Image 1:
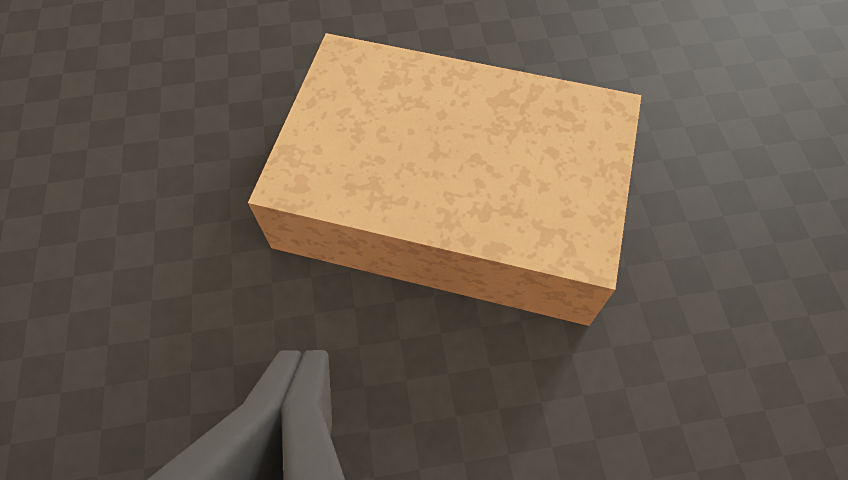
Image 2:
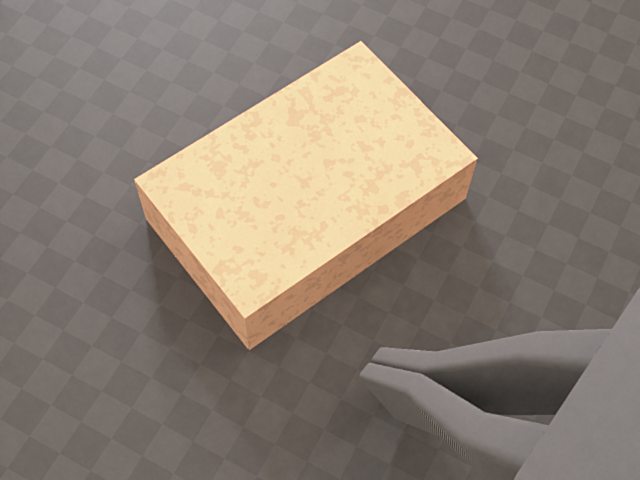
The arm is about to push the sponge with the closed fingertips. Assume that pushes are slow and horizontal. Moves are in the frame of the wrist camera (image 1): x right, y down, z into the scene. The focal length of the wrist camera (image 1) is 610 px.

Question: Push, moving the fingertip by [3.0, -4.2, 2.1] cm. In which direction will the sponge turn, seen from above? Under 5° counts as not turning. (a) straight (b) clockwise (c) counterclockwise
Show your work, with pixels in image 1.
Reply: The push goes from [305, 389] to [424, 223].
In image 1, it goes mostly up.
The center of mass is at [452, 173]. Projected to the push's height, it's at [451, 180].
The push's line passes through the center of mass.
Pushing up, through the center of mass, slides it with almost no turn.
Answer: a
